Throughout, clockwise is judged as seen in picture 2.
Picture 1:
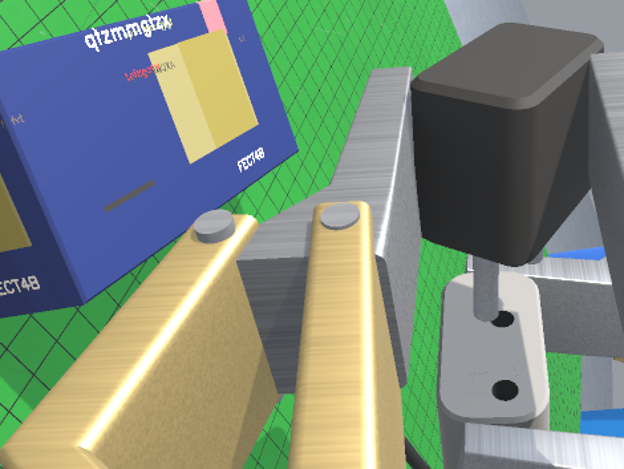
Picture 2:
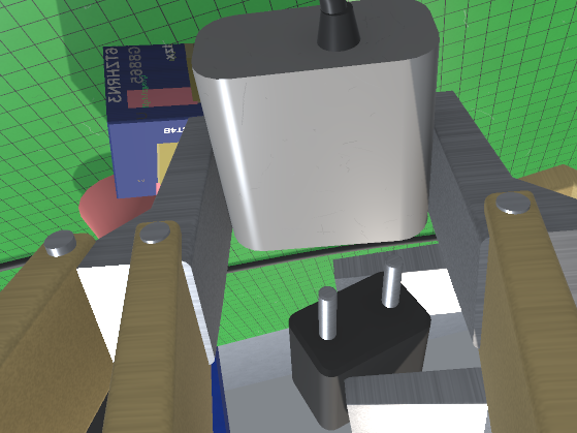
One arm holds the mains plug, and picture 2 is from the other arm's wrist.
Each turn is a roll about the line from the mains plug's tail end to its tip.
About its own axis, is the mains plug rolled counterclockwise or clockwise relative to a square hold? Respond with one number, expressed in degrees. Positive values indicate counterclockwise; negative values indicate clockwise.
28
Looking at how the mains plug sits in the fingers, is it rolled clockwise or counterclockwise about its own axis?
counterclockwise
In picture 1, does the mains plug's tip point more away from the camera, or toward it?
away
